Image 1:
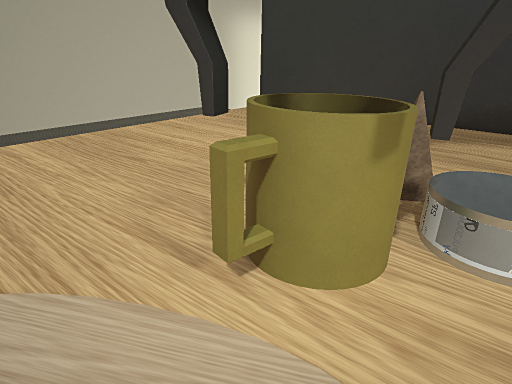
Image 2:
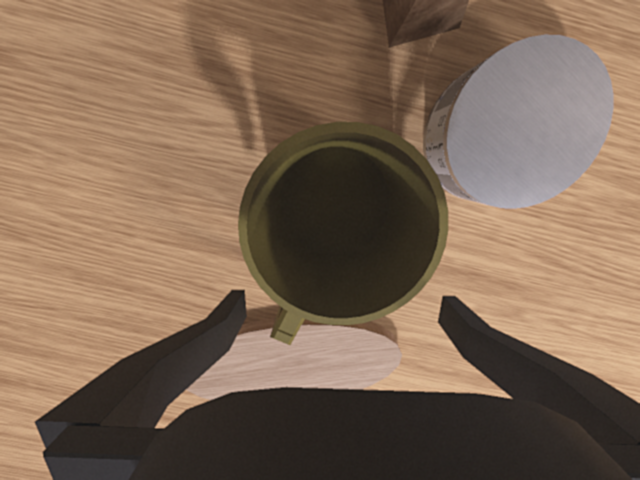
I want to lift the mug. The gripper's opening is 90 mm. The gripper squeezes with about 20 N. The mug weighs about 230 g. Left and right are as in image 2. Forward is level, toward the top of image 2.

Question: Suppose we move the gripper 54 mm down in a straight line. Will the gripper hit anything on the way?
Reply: No
